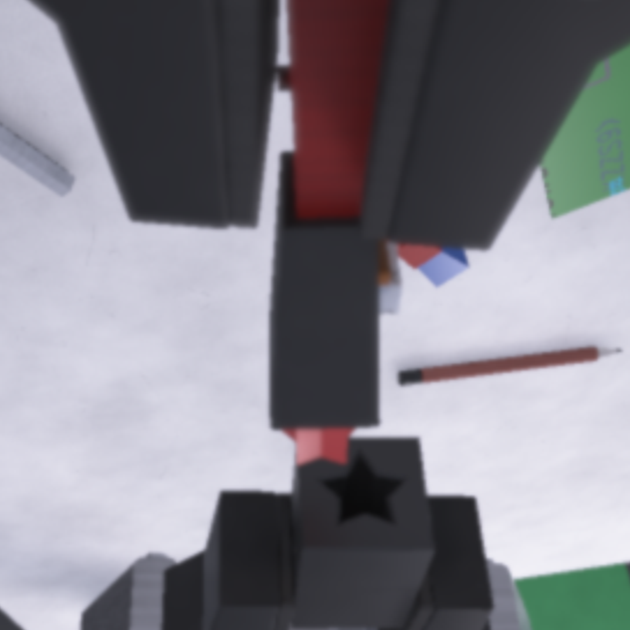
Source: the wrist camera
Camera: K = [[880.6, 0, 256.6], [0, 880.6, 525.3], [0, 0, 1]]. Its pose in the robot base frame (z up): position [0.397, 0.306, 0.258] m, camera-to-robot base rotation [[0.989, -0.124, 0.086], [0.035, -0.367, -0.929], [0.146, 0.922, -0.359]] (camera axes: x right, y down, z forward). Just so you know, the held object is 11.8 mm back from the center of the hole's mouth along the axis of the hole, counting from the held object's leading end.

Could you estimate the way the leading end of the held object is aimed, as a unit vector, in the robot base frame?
[0.03, -0.97, 0.26]
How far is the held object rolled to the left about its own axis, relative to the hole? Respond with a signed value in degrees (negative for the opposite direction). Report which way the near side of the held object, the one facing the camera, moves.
1
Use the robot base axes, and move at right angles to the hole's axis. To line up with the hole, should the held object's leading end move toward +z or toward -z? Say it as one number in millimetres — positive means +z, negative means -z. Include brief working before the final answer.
Move to the right ≈ 7.0 mm, along [0.94, 0.05, 0.34]
Move away from the viewer ≈ 1.2 mm, along [0.34, -0.12, -0.93]
z: 7.0 × 0.34 + 1.2 × -0.93 = 1.3 mm
So: 1.3
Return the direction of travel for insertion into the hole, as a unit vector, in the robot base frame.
[0.00, -0.99, 0.13]
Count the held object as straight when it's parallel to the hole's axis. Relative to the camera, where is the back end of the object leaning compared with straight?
Away from the camera
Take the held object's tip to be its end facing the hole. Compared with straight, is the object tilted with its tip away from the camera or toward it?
It's tilted with its tip toward the camera.
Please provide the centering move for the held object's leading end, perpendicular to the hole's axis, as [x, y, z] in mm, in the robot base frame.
[6.9, 0.2, 1.3]
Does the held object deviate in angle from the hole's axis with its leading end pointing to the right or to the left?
right
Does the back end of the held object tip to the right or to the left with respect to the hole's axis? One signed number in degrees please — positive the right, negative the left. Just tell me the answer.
-4
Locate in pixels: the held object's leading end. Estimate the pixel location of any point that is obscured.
(319,440)
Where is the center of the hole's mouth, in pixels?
(363,490)
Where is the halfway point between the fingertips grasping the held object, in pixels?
(317,141)
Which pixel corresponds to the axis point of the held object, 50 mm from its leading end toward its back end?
(331,34)
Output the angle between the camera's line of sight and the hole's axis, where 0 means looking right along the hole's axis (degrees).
32 degrees
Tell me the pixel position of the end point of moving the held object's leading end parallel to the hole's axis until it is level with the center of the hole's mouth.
(313,488)
